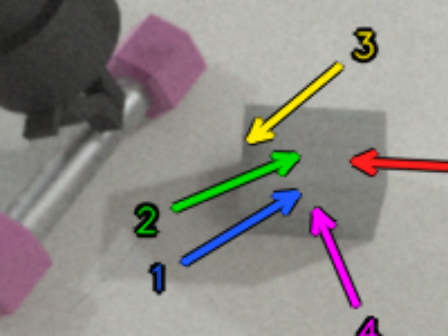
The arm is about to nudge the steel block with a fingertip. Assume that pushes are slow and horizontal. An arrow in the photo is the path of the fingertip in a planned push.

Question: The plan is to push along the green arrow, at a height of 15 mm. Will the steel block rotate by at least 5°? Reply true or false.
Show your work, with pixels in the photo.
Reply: The push goes from [175, 208] to [294, 157].
In the photo, it goes mostly right.
The center of mass is at [310, 173]. Projected to the push's height, it's at [307, 187].
The push's line passes above the center of mass.
Pushing right, above the center of mass, turns it clockwise.
Answer: true
